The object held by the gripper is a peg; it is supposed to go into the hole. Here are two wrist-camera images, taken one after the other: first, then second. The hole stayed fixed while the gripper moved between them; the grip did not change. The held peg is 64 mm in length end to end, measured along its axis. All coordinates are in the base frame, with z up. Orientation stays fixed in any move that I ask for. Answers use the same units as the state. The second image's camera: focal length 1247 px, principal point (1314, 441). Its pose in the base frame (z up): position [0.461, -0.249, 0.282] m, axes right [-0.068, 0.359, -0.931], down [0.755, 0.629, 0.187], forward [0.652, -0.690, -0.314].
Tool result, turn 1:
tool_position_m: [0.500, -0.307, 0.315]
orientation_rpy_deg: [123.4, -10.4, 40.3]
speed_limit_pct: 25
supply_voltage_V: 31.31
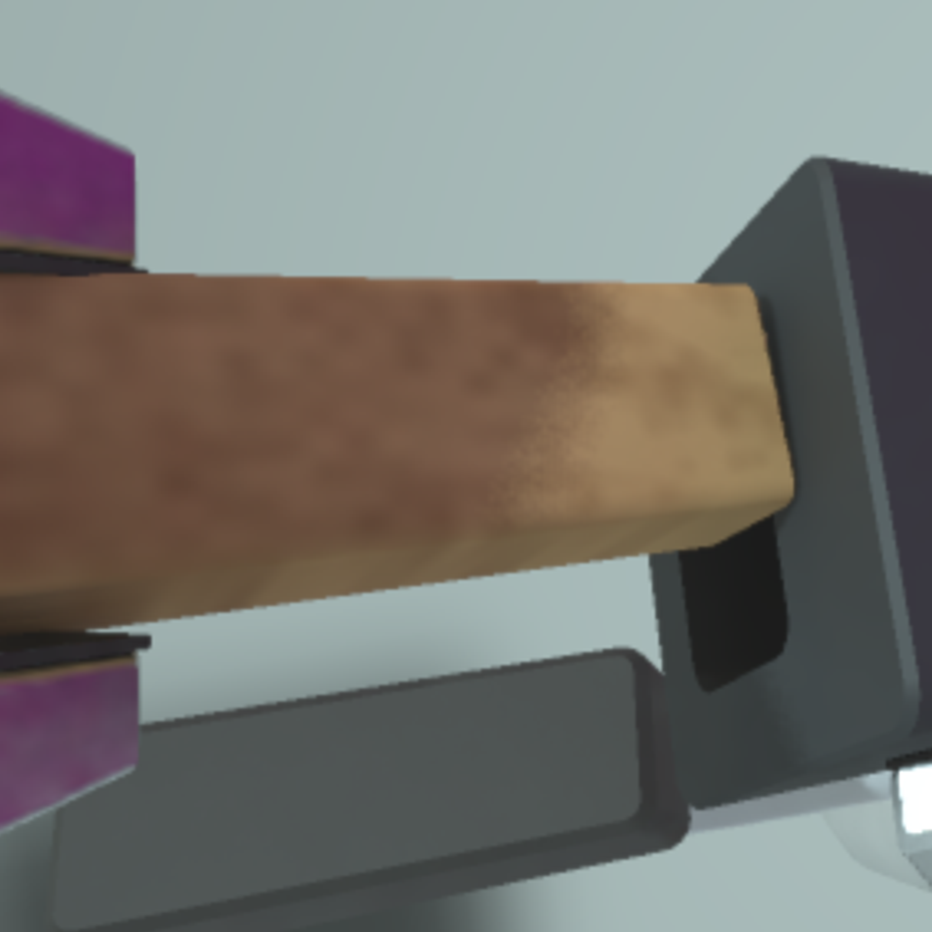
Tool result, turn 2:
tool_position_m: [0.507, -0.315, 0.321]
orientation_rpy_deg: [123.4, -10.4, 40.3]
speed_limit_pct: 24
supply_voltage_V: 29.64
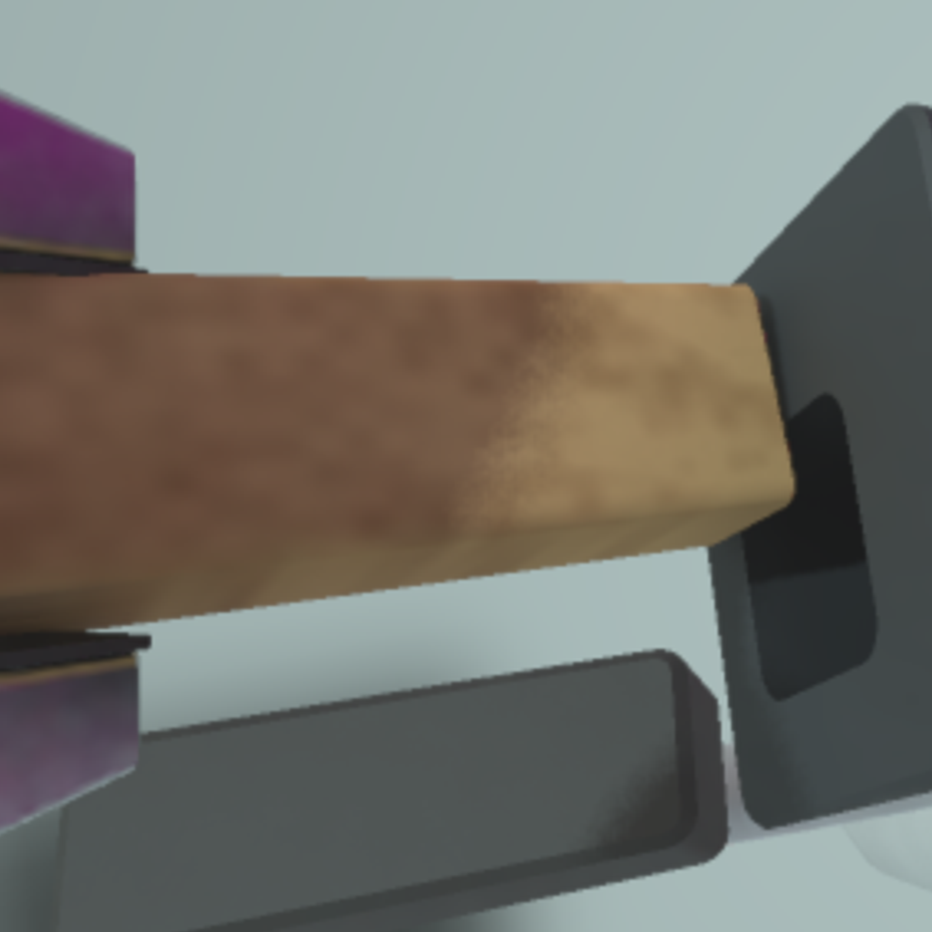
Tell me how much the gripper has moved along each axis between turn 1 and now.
[0.007, -0.008, 0.006]

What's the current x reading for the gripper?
0.507
